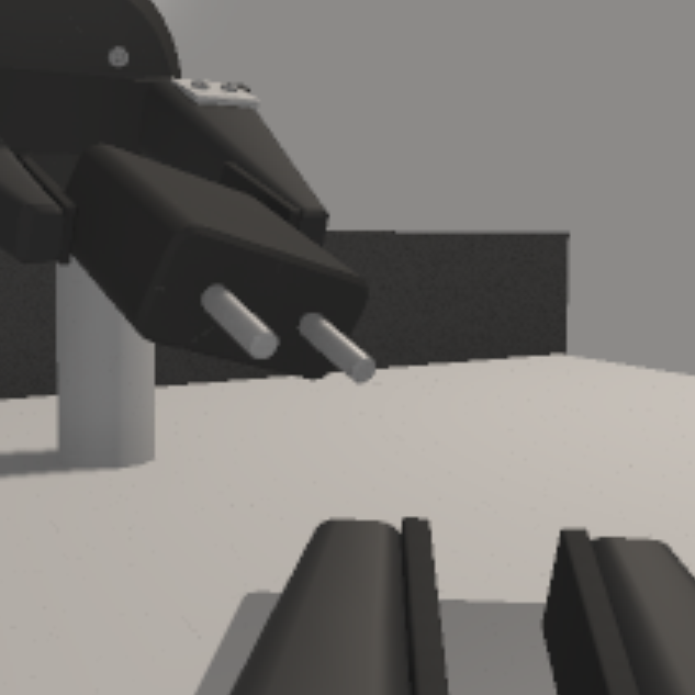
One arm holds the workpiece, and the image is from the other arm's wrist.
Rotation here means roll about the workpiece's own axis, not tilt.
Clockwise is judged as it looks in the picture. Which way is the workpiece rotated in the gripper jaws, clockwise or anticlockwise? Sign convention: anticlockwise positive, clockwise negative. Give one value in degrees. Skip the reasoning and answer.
-16
